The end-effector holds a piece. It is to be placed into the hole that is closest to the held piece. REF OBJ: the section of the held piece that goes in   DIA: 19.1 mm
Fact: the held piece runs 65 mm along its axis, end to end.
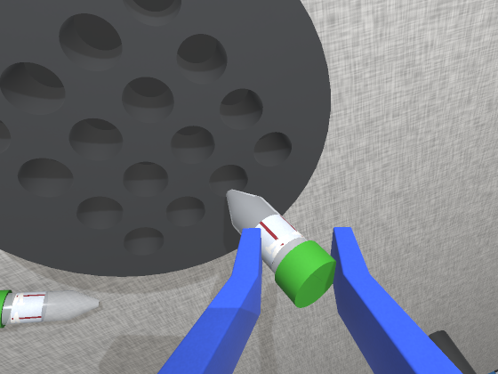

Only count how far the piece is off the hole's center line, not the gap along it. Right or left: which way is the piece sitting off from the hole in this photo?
left
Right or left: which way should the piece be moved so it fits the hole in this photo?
right
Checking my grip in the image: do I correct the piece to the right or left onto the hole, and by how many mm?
Right, 1 mm
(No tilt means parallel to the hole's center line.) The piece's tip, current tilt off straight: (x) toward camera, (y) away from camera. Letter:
x
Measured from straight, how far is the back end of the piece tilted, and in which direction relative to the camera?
6°, away from the camera
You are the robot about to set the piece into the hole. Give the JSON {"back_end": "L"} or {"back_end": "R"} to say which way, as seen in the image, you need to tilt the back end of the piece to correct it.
{"back_end": "L"}
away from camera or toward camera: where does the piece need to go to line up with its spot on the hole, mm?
toward camera, 4 mm
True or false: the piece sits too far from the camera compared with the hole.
True
